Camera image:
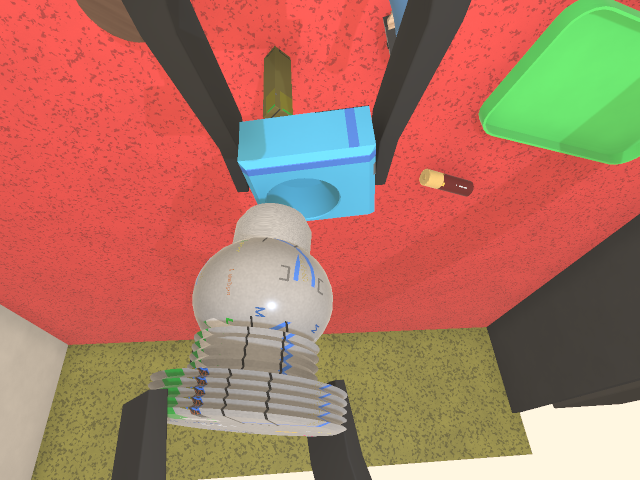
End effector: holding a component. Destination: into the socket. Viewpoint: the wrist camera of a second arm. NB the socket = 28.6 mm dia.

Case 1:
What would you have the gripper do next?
Tilt the component's back end 7° to the right and 2° away from the viewer, pivoting on its tip. Shift the component 10.9 mm to the right and 1.8 mm toward the viewer. Then slide it straight in.
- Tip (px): (275, 220)
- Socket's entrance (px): (303, 200)
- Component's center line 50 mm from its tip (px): (256, 353)
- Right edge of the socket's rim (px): (339, 199)
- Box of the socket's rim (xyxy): [266, 179, 339, 219]
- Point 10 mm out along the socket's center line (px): (304, 223)
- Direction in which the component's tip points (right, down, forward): [0.06, -0.85, 0.53]
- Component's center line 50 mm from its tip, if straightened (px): (277, 355)
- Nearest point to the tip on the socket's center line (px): (304, 217)
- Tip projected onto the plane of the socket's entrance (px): (275, 204)
